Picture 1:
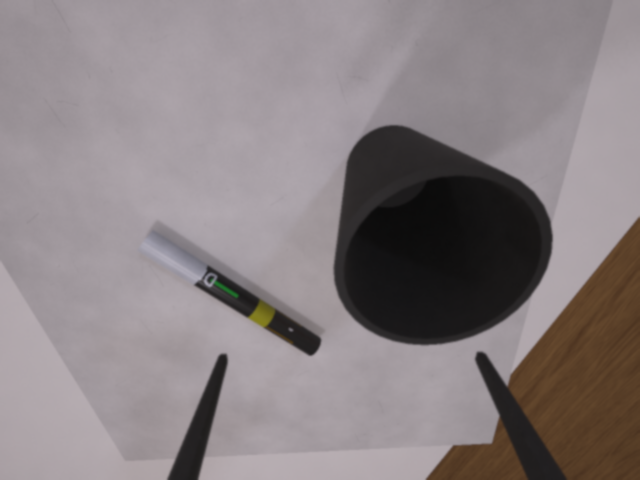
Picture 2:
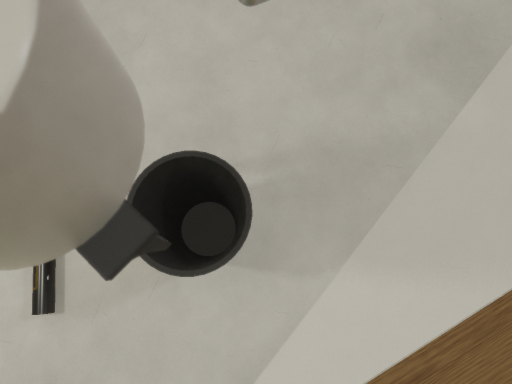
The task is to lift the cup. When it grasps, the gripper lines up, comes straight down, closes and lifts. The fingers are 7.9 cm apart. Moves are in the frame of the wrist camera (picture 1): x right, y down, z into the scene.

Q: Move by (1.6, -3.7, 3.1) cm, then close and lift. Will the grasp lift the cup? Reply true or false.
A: true
